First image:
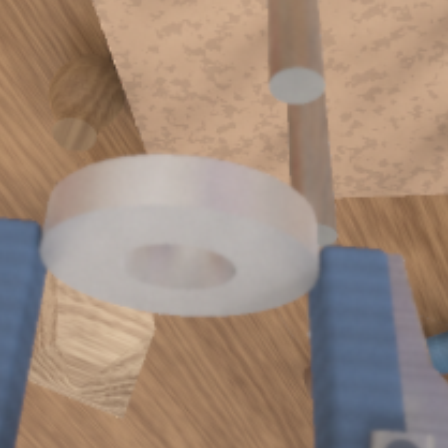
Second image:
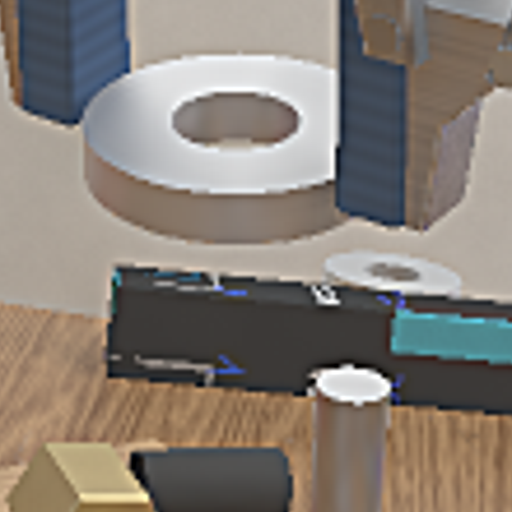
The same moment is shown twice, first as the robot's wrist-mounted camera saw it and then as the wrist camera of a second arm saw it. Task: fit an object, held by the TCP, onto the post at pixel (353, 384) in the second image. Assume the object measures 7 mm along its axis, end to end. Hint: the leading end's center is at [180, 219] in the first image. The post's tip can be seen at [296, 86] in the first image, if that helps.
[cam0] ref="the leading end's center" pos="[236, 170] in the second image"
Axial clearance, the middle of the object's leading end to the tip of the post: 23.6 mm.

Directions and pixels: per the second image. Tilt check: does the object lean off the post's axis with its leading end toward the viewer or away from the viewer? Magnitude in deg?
5° away

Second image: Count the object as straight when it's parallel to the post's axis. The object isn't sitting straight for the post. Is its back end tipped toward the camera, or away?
Toward

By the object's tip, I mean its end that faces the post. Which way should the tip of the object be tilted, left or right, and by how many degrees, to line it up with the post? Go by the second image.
Left, 3 degrees

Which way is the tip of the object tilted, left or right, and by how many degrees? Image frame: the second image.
Right, 3 degrees

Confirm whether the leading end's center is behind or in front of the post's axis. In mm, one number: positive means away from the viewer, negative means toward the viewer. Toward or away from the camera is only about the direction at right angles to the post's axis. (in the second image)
6.5

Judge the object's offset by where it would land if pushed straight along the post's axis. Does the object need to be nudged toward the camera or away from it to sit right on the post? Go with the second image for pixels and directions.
Toward it

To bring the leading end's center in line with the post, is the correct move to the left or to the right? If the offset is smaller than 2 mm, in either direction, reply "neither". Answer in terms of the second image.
right

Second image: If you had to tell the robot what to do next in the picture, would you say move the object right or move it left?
I'd say move it right.
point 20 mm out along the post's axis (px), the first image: [302, 198]
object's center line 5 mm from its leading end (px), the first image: [178, 255]
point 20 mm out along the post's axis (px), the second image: [363, 229]
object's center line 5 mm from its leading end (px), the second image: [235, 132]
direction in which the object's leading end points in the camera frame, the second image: [0.04, 0.93, 0.37]
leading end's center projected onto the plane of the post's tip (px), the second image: [227, 349]
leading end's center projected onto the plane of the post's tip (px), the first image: [191, 87]
